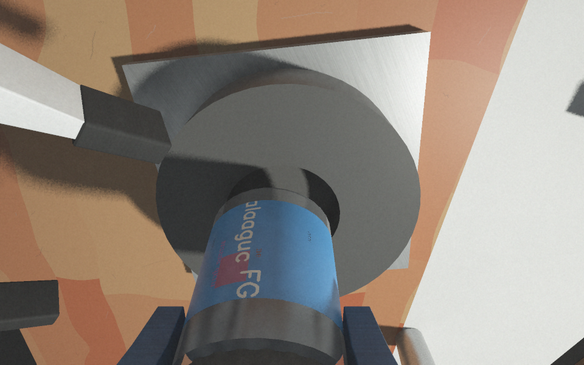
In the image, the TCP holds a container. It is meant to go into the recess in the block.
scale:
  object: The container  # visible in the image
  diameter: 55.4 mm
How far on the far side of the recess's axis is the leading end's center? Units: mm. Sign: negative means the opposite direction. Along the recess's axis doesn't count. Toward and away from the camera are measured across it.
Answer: 2.0
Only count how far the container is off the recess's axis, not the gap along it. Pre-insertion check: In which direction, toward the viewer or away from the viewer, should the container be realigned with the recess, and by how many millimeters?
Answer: Toward the viewer, 2.0 mm
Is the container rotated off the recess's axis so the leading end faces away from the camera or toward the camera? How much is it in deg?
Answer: Toward, 6.0°
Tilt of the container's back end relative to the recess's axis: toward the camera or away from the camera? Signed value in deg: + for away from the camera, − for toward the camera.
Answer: 6.0
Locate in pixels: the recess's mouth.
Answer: [282, 216]
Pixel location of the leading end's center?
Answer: [272, 231]
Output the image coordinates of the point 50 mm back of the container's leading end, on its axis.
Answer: [264, 330]
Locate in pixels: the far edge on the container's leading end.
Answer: [270, 267]
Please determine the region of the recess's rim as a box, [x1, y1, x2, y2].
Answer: [225, 165, 339, 259]
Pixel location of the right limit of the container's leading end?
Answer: [325, 234]
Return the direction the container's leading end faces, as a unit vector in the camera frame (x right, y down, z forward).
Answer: [0.01, -0.58, 0.82]
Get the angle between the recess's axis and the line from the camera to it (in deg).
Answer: 35.3°
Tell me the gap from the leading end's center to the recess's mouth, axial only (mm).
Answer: 10.1 mm
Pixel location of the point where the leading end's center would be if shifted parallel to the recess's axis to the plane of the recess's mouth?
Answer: [273, 219]
